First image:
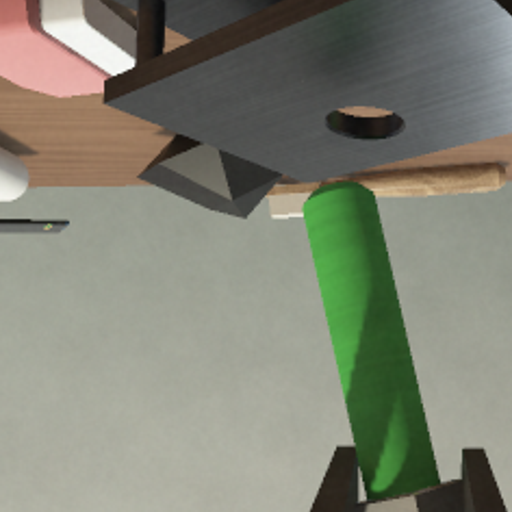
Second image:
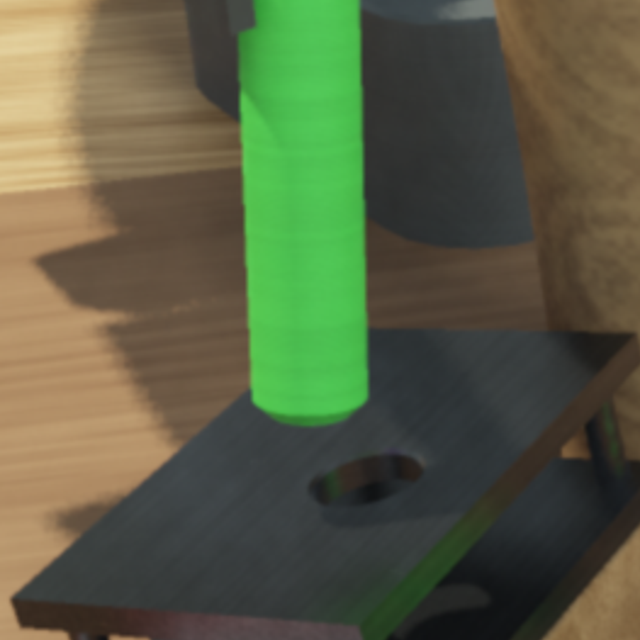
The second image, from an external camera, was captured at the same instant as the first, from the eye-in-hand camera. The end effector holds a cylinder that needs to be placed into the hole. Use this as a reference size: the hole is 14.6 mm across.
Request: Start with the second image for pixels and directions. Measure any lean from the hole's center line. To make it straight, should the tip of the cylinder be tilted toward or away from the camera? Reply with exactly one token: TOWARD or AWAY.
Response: AWAY
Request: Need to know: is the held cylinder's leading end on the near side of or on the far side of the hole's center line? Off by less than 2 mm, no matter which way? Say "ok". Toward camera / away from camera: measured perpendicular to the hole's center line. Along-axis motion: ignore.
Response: Near side
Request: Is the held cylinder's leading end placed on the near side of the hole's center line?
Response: Yes
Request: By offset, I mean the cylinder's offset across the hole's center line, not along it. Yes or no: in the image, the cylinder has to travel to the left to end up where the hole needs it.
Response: No
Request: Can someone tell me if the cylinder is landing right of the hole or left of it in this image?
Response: It's landing left of it.
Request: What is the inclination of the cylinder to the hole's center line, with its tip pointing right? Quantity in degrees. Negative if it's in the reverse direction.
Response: -13.4
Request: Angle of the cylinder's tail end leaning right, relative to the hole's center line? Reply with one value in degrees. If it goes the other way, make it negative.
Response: 13.4
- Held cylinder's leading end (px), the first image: (336, 192)
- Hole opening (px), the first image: (365, 124)
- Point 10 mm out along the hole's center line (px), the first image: (363, 175)
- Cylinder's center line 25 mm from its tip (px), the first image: (364, 316)
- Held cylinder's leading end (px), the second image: (310, 411)
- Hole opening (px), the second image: (366, 477)
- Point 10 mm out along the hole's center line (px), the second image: (347, 408)
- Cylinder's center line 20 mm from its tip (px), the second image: (305, 257)
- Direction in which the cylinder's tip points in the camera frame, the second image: [-0.01, 0.91, 0.41]
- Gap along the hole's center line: 13 mm
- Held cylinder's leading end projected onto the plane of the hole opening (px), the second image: (335, 499)
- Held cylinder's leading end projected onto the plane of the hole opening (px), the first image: (337, 128)
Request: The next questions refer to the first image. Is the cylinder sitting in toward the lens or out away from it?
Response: out
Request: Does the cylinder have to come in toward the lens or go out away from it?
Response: in
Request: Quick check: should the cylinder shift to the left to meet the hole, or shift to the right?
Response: It should shift to the right.
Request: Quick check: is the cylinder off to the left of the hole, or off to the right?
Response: It's off to the left.
